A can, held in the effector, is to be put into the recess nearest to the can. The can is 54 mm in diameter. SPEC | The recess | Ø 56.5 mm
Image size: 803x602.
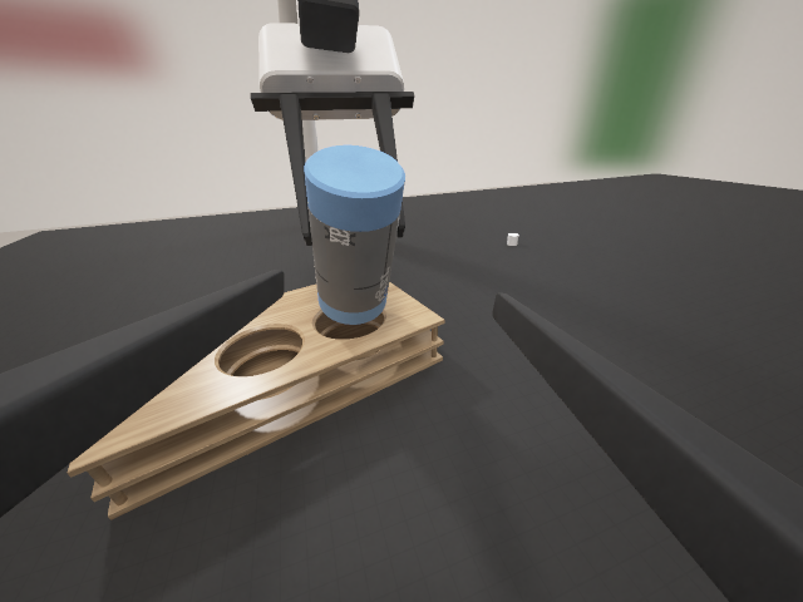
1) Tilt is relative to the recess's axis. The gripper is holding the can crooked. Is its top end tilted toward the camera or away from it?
toward
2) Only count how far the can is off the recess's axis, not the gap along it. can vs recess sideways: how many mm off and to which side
4 mm, right
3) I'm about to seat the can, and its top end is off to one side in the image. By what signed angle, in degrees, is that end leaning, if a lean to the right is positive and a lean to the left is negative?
5°
